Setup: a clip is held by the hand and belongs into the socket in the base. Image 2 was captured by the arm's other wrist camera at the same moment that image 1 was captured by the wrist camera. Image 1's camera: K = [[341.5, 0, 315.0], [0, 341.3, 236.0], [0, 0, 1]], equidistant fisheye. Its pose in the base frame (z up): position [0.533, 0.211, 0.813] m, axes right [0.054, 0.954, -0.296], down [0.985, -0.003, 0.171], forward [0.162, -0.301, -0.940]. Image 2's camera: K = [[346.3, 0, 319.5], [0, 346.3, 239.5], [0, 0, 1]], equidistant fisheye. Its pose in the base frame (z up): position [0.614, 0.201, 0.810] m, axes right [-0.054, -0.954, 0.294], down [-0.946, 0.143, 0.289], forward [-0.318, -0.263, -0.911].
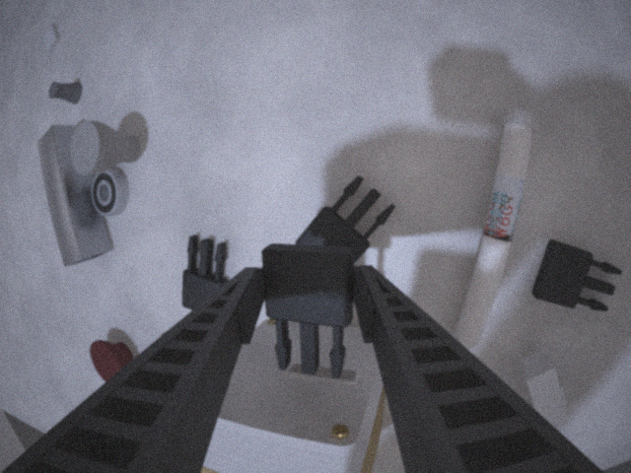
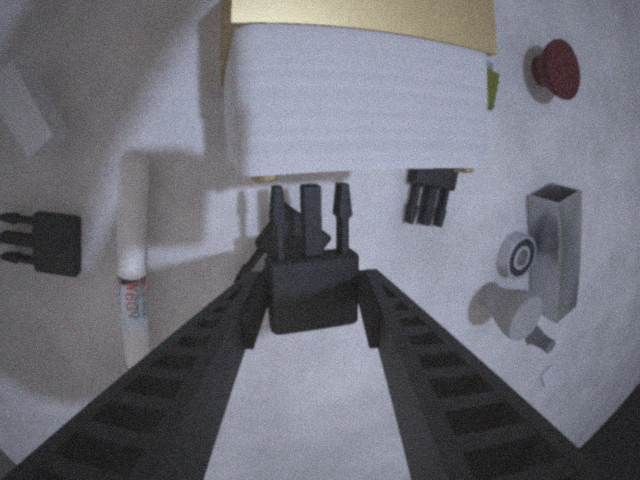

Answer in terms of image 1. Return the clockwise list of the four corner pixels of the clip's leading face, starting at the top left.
(284, 360), (342, 368), (339, 379), (278, 369)

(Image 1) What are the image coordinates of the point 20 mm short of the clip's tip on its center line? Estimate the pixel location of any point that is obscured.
(309, 320)

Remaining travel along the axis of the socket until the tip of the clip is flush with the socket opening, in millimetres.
5.3 mm

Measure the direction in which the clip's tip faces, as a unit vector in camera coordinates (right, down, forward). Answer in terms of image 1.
[0.02, 0.97, 0.24]

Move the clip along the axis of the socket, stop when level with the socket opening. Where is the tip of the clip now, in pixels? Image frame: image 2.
(309, 166)

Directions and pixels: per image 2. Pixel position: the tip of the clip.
(310, 184)

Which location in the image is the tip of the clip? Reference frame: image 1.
(310, 369)

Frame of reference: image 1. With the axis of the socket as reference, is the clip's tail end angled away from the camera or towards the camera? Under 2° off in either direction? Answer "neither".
towards

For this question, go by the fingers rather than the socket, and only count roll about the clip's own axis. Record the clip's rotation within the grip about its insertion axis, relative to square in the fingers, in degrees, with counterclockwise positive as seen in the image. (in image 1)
-16°

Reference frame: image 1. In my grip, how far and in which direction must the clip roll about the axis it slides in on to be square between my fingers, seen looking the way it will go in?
16° counterclockwise

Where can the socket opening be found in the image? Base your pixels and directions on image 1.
(322, 371)

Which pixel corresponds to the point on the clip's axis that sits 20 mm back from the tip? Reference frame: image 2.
(311, 251)

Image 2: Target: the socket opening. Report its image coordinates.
(296, 164)

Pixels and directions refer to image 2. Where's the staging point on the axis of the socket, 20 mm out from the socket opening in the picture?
(298, 227)

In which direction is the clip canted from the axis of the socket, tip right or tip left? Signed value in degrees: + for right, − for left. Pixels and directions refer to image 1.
0

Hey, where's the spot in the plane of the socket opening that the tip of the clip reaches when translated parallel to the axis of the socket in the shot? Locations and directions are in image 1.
(311, 381)

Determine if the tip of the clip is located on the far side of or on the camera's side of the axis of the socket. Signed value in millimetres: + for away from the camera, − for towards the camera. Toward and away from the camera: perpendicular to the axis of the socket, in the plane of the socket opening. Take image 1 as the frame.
-6.5

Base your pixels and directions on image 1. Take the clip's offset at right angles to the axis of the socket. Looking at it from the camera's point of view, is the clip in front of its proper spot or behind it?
front
